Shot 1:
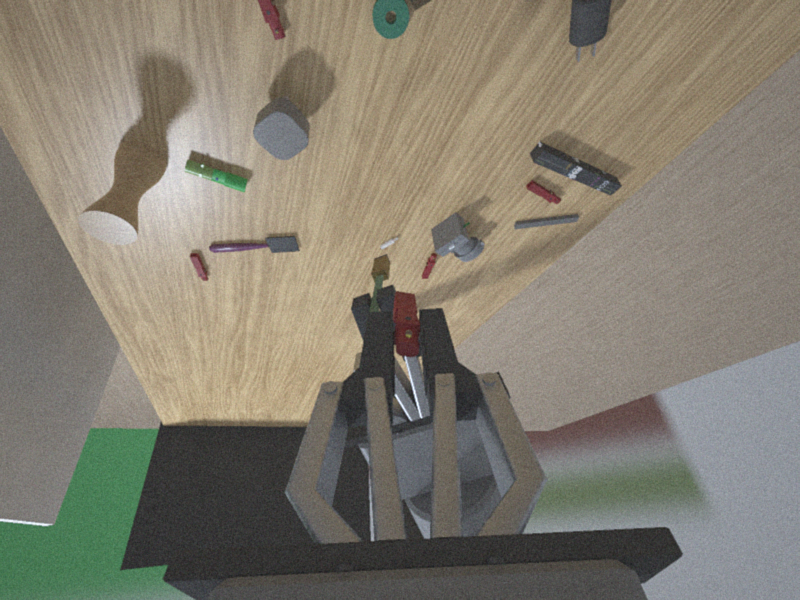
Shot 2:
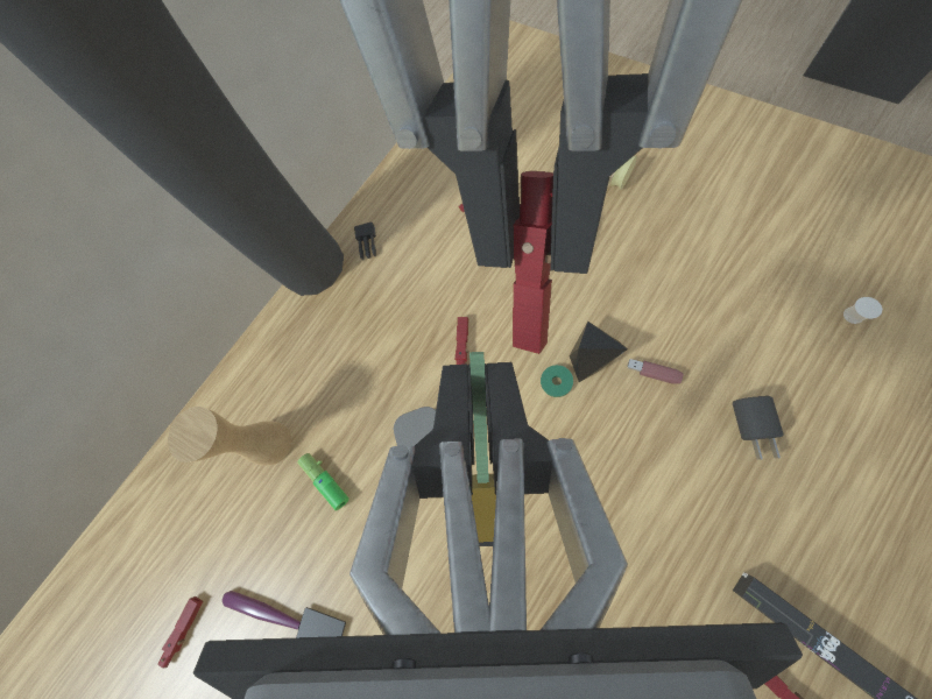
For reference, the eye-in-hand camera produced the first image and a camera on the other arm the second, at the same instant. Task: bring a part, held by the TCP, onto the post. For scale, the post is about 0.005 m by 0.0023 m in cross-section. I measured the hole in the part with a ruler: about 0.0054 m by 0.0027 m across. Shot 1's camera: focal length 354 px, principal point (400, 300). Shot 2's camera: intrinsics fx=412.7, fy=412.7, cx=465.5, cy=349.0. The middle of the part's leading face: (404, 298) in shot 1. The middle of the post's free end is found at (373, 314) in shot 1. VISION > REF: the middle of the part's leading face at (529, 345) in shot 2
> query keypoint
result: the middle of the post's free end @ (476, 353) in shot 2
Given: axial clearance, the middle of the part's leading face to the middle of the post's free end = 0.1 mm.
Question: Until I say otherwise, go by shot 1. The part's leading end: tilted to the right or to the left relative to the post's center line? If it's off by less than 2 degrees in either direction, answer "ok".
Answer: ok
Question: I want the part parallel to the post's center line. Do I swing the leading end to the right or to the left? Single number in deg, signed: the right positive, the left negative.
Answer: 0
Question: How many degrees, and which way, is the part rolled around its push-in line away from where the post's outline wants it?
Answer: 30° clockwise.
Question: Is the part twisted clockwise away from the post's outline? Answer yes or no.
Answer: Yes
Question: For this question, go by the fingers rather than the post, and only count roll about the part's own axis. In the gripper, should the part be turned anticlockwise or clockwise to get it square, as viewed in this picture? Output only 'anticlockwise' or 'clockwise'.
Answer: anticlockwise
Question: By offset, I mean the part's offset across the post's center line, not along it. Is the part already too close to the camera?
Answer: Yes
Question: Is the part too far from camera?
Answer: No
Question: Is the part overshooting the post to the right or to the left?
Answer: right
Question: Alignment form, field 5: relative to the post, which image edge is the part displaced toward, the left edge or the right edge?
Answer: Right edge
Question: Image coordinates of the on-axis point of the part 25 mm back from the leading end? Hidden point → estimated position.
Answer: (405, 317)
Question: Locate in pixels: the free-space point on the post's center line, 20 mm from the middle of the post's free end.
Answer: (371, 330)
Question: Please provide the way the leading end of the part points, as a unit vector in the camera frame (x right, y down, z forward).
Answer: [-0.01, -0.35, 0.94]
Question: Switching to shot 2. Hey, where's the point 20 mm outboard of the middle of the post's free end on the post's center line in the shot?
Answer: (474, 303)
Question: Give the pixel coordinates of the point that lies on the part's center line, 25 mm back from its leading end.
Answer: (532, 281)
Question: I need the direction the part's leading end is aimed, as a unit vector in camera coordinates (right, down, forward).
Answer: [0.05, 0.80, 0.59]
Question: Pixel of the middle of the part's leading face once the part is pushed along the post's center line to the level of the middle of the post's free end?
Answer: (529, 345)
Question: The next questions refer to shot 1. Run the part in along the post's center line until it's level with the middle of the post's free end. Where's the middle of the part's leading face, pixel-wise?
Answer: (404, 298)
